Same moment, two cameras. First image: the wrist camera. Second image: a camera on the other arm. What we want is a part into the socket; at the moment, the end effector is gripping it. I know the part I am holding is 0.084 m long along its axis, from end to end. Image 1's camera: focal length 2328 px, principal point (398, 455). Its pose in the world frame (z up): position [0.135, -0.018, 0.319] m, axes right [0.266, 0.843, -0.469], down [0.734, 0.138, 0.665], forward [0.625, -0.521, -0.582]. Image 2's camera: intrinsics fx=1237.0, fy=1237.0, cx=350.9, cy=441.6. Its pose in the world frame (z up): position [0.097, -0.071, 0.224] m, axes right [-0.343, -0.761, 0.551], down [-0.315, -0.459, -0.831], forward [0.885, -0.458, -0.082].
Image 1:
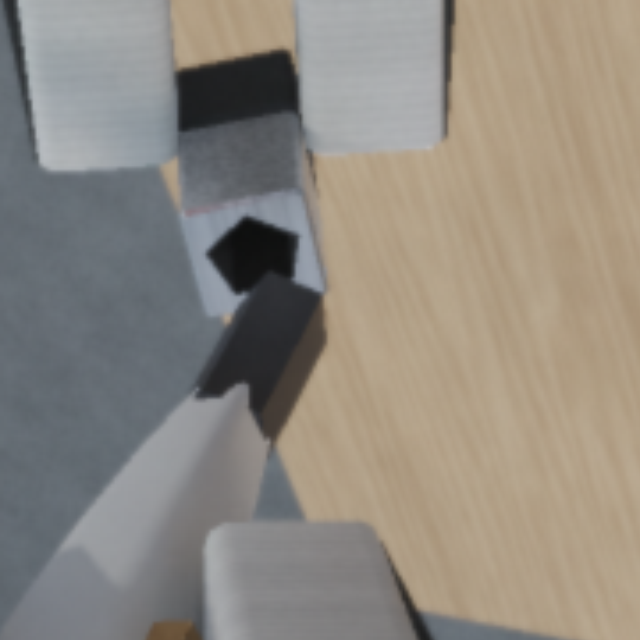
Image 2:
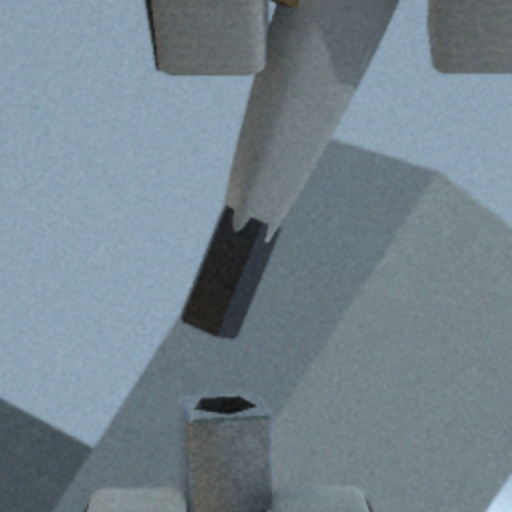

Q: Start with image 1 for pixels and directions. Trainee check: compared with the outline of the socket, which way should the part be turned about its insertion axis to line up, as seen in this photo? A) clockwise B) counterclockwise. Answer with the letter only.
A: A

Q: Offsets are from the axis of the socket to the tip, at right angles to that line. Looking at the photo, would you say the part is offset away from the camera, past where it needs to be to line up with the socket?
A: No

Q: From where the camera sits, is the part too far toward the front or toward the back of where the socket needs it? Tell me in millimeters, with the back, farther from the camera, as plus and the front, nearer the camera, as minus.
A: -2 mm

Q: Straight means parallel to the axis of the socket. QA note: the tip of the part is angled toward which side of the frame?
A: Right

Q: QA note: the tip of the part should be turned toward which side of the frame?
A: Left

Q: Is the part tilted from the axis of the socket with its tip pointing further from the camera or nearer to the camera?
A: Nearer

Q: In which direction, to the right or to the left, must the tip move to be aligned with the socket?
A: Left

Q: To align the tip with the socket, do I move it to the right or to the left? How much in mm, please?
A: Left, 2 mm

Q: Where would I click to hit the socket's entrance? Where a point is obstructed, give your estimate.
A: (255, 256)

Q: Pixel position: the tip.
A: (287, 309)

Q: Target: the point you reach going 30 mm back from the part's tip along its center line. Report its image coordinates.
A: (138, 589)

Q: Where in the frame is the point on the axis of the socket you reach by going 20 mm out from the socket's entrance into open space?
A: (266, 413)

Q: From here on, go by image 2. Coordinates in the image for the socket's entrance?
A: (224, 404)

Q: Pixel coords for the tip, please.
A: (205, 327)

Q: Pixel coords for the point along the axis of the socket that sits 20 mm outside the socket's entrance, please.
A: (223, 238)

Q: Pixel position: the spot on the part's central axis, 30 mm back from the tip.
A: (305, 79)

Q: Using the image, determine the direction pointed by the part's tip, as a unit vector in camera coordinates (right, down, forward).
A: [-0.39, 0.90, 0.20]

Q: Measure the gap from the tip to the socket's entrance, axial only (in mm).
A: 10 mm

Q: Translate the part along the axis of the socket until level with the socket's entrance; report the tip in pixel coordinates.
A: (206, 409)

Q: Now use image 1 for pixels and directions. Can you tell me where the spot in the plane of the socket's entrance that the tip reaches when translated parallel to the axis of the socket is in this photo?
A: (281, 236)

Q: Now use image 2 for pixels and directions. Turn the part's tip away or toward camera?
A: away

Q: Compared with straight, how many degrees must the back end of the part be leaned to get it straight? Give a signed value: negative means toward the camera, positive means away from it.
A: -4°
